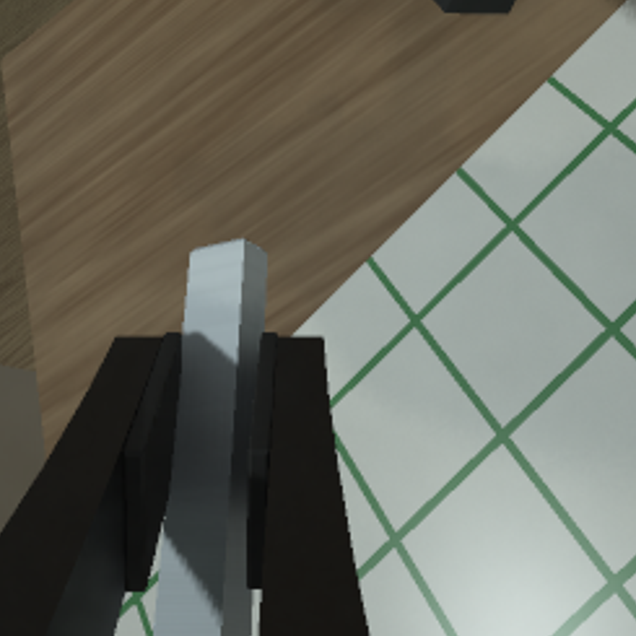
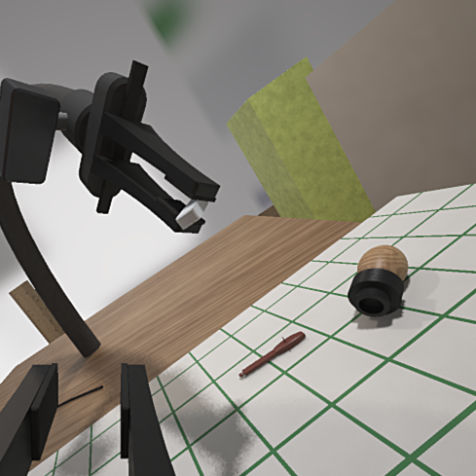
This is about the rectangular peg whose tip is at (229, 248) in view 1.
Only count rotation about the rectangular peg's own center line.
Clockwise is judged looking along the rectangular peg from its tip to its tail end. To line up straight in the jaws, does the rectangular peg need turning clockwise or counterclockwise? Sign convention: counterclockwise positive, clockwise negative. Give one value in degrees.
31
